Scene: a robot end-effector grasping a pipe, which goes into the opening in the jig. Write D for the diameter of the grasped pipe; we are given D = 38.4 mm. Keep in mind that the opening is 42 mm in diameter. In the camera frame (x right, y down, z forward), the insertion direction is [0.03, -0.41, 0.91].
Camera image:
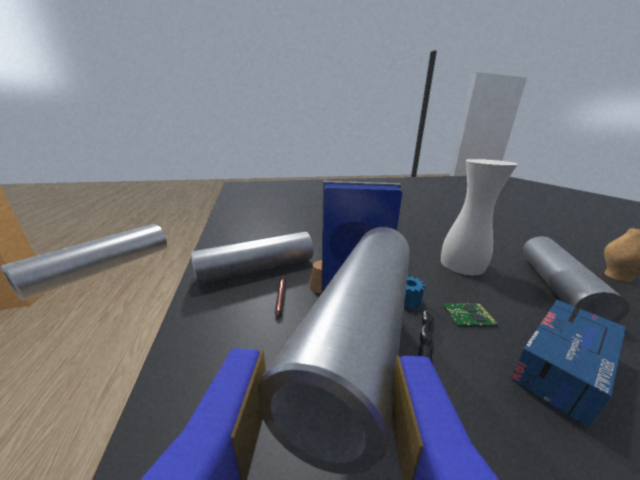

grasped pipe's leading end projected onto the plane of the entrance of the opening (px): [378, 237]
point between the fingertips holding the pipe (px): [328, 377]

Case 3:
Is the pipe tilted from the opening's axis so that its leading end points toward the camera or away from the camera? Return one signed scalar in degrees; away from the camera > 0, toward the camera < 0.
10

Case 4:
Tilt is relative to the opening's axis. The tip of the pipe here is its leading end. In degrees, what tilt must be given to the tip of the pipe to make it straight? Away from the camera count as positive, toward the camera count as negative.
-10°
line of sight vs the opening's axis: 25°
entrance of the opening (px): [353, 243]

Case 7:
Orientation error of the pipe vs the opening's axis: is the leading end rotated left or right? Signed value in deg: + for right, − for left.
15

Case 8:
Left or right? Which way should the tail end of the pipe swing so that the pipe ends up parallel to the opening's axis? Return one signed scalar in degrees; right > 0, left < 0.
15
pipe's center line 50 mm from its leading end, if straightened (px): [397, 289]
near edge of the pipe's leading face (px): [379, 227]

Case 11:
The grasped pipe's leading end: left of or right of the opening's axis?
right
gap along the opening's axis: 27.0 mm
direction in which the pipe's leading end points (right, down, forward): [0.32, -0.30, 0.90]
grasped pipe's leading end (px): [383, 251]
